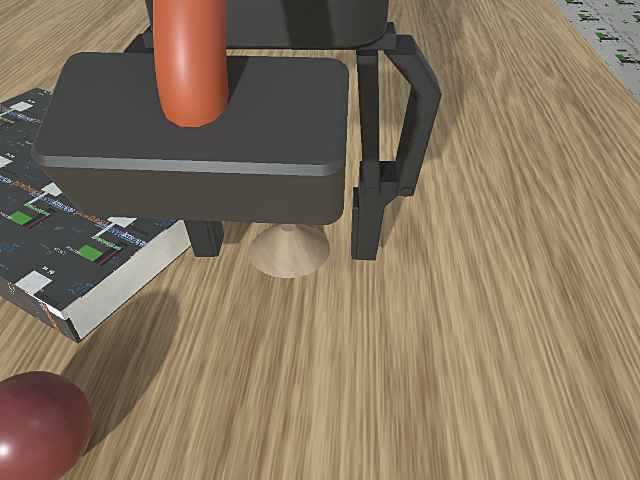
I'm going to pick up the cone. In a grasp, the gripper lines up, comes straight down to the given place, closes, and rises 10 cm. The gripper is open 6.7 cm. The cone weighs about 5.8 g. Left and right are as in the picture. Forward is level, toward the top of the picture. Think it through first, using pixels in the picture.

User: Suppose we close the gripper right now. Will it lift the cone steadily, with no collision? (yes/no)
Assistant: Open fingertips: (221, 245) and (351, 248)
Their height above the table: 1.0 cm
Way in: clear.
The fingers overlap it by 0.6 cm from their tips.
They meet a corner or a slope.
That's too steep for friction to hold.
Answer: no
